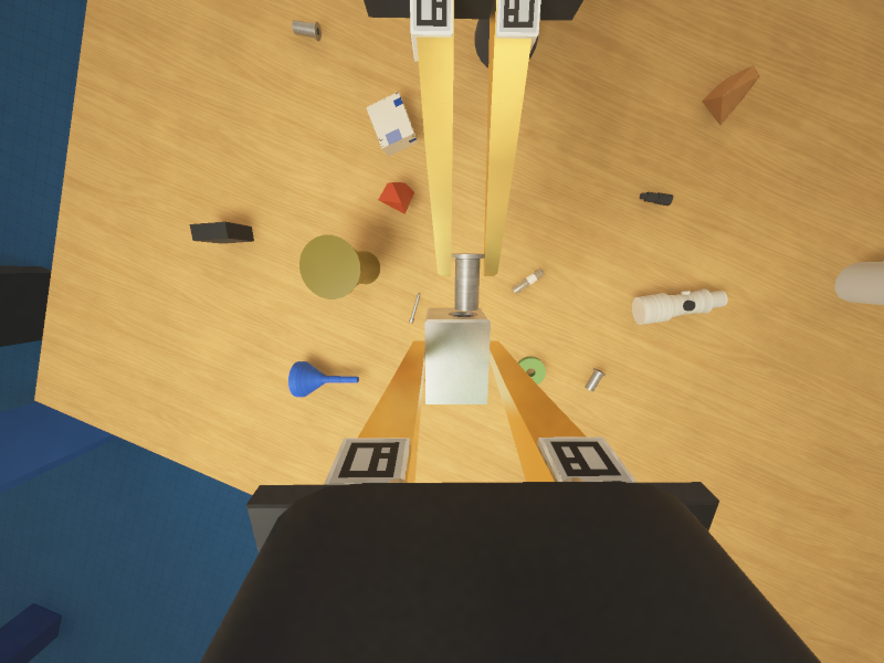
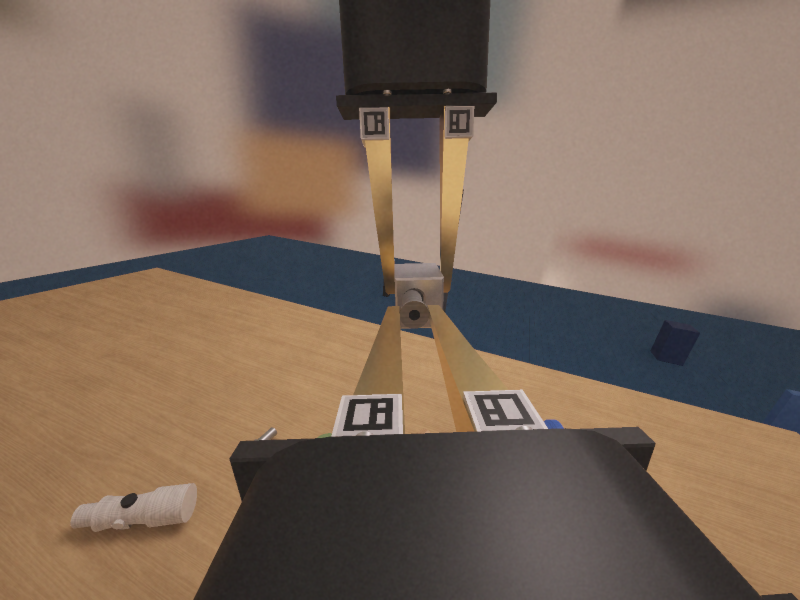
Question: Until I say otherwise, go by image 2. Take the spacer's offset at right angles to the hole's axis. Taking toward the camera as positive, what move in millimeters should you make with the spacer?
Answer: -1.5 mm
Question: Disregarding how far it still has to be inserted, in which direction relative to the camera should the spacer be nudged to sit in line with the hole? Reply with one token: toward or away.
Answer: away
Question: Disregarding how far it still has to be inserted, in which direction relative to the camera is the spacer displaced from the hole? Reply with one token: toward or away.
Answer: toward
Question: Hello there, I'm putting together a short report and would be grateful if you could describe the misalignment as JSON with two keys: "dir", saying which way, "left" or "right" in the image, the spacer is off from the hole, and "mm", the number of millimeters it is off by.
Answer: {"dir": "left", "mm": 1.4}
